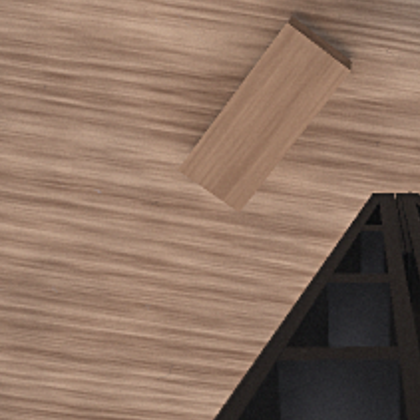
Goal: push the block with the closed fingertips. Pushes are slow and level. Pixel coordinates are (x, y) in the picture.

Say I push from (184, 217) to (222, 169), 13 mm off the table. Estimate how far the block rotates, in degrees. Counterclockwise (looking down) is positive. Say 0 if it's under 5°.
0
